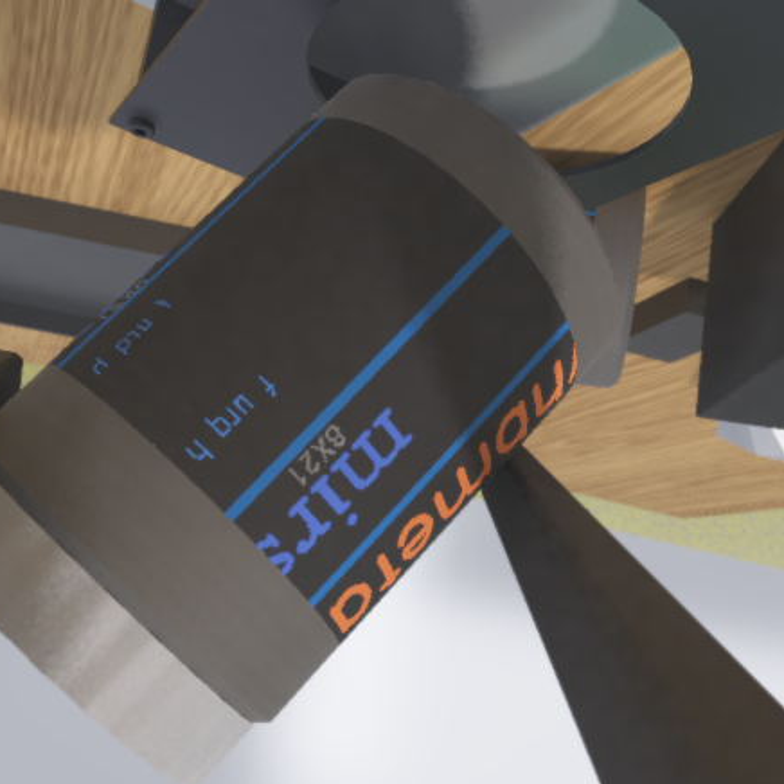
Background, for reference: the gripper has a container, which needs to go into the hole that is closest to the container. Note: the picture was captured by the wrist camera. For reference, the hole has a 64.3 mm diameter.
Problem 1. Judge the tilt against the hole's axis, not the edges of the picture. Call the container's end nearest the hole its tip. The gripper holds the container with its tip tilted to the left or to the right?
The tip is tilted to the right.
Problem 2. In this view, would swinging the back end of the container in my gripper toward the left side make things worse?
Yes
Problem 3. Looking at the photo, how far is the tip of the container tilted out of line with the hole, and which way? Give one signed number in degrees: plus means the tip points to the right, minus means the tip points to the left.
33°
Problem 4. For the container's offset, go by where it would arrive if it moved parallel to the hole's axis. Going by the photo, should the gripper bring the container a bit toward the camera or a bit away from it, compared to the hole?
A bit toward the camera, 3 mm.
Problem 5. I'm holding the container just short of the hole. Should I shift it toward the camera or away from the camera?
I should shift it toward the camera.
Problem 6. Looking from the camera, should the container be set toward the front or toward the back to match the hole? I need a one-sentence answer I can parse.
It should be set toward the front.
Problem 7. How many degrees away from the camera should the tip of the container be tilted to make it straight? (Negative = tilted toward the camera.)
-7°
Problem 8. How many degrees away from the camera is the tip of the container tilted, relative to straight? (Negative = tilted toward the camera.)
7°
